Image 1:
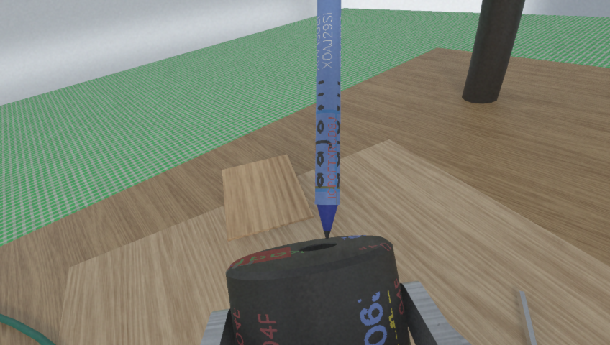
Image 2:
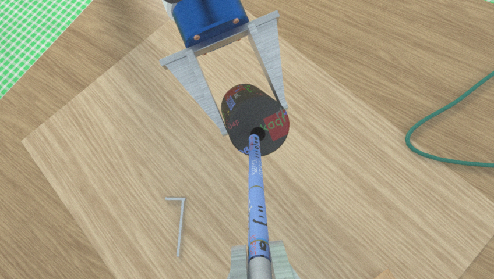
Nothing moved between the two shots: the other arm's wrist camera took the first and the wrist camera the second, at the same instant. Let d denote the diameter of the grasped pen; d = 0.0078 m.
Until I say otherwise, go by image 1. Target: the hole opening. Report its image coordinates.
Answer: x=317, y=246

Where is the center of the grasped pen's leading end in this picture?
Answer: x=327, y=238

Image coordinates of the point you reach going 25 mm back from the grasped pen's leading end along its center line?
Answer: x=327, y=158

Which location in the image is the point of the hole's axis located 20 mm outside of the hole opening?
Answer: x=307, y=184

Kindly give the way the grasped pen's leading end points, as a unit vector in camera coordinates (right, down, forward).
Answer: [-0.01, 1.00, -0.07]

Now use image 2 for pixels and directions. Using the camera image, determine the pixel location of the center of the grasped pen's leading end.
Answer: x=253, y=134

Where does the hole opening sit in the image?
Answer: x=258, y=134

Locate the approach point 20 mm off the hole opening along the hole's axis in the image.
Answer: x=263, y=143

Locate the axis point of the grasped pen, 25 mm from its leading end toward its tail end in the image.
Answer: x=254, y=147

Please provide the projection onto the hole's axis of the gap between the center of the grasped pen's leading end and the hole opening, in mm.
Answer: 2.2

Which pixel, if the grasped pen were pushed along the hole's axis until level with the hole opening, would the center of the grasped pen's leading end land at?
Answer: x=253, y=133

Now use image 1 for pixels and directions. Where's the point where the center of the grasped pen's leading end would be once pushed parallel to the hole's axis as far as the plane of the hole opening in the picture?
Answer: x=328, y=246

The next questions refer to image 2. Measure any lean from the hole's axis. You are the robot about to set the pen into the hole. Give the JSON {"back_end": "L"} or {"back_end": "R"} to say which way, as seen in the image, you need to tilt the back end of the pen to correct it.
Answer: {"back_end": "R"}

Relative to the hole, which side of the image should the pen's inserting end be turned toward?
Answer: Left

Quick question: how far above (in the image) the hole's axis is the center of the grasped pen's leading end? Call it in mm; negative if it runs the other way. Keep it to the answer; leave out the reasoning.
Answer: 1.2

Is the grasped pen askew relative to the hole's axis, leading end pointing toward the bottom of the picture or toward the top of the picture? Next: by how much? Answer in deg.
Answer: 3 degrees up

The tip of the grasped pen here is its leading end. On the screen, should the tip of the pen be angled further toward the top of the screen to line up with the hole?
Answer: No

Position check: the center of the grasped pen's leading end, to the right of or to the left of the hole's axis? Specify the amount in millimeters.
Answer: 3.8 mm left

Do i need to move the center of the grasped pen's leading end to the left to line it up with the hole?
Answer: No
